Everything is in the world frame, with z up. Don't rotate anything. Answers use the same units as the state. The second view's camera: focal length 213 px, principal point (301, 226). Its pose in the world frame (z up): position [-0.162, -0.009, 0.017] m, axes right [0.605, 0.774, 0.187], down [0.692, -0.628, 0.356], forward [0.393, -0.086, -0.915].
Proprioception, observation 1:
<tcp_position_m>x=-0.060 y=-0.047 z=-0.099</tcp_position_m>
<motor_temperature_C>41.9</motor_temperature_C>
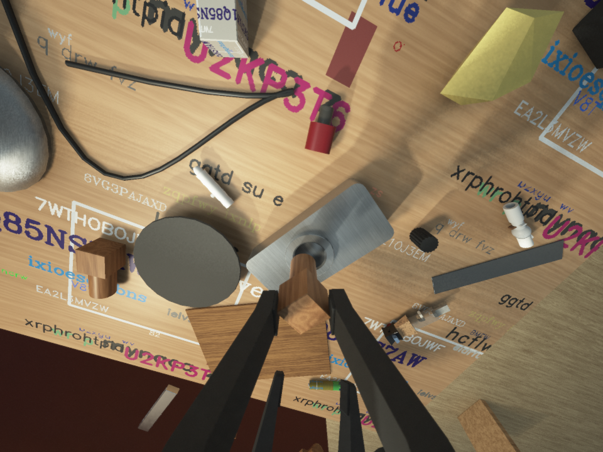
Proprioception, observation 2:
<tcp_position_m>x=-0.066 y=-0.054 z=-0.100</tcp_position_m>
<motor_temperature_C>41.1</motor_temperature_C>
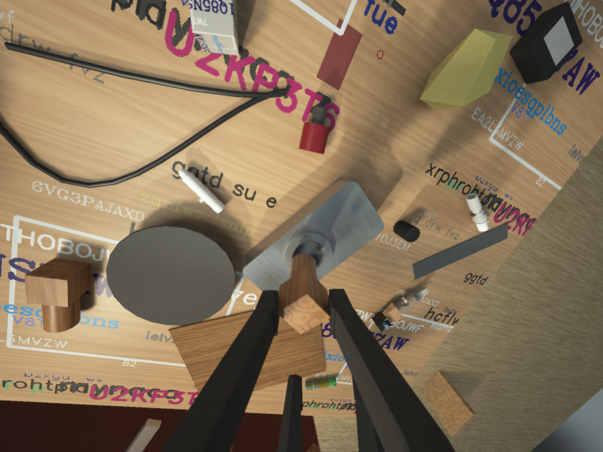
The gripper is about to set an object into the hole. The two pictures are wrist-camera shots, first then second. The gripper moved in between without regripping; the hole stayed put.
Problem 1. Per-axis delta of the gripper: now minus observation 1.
x=-0.006 y=-0.007 z=-0.001
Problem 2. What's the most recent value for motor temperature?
41.1 C
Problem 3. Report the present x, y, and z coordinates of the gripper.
x=-0.066 y=-0.054 z=-0.100
